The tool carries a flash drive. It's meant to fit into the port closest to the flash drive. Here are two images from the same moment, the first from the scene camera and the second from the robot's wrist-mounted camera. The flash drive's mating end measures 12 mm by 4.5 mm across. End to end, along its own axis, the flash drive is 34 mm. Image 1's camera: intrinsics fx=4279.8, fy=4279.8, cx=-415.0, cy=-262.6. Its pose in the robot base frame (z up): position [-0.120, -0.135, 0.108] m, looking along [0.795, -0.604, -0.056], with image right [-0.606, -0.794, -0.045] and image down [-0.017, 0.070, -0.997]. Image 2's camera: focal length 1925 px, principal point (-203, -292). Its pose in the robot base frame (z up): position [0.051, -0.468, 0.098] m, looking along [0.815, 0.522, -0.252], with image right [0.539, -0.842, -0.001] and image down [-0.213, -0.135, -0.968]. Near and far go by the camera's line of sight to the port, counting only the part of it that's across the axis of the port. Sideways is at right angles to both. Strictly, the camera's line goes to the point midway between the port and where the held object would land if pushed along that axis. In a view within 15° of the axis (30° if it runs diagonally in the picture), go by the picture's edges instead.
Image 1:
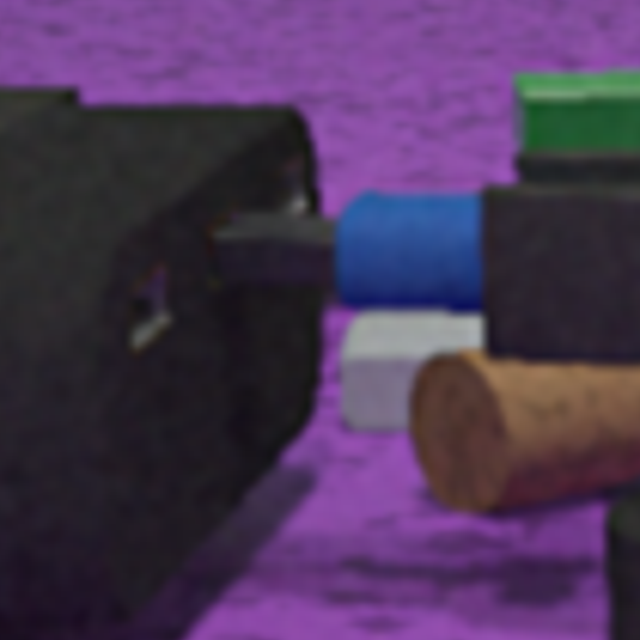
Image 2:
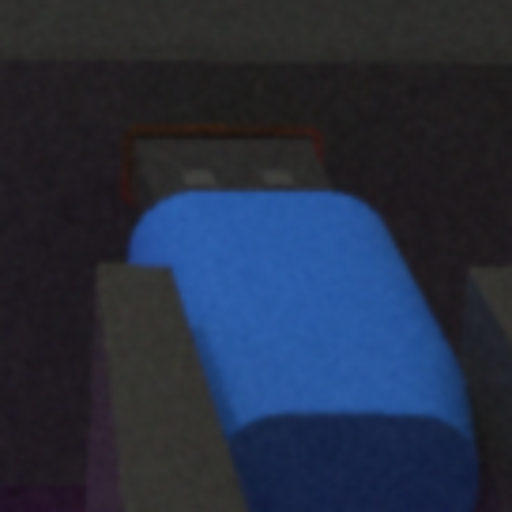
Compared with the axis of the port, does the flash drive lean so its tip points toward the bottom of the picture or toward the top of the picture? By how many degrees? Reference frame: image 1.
0 degrees
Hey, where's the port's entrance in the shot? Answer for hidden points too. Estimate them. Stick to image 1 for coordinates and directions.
(224, 246)
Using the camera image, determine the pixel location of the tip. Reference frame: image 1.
(226, 247)
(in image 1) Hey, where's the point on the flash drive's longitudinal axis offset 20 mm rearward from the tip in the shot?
(436, 252)
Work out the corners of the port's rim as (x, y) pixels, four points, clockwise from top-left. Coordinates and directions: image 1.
(209, 233), (238, 210), (239, 260), (211, 284)
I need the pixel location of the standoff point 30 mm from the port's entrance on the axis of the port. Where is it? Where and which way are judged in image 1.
(542, 253)
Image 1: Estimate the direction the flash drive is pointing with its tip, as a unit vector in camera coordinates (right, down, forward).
[-0.93, 0.02, 0.36]
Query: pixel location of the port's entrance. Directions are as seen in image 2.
(220, 166)
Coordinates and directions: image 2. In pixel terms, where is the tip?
(220, 167)
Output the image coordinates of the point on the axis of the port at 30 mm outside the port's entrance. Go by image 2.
(328, 435)
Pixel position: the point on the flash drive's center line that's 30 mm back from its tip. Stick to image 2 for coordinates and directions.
(327, 439)
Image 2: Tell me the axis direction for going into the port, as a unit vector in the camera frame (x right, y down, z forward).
[0.02, -0.25, 0.97]
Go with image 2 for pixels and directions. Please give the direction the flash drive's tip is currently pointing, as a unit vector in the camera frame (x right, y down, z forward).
[0.02, -0.26, 0.97]
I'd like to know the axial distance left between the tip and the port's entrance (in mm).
0.2 mm
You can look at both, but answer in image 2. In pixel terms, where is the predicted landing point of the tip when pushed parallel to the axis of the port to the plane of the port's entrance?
(219, 166)
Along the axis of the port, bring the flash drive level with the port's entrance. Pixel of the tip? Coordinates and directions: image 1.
(224, 247)
